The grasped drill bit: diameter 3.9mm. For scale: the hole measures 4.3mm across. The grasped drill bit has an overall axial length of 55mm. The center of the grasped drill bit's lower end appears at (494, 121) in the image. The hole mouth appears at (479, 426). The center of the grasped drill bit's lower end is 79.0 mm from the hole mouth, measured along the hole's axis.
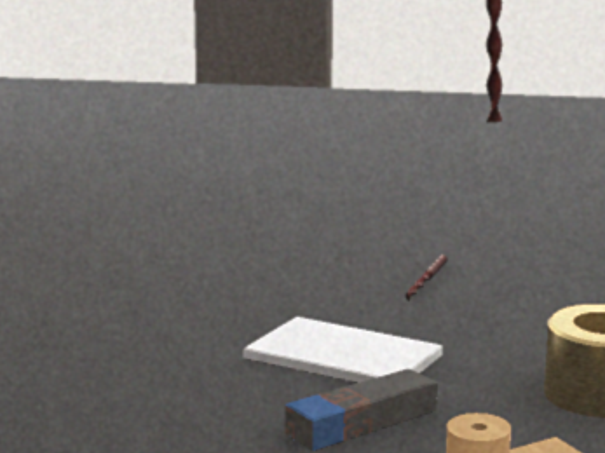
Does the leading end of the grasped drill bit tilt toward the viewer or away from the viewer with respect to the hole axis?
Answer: away
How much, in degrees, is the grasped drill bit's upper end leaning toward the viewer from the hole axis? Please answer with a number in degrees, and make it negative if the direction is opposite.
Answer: +10.6
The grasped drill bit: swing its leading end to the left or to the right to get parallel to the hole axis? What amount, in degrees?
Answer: 2.8 degrees left
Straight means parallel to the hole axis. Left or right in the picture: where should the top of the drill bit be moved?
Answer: Right
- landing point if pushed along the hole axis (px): (479, 426)
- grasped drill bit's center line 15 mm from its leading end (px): (494, 60)
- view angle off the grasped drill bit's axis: 67.8 degrees
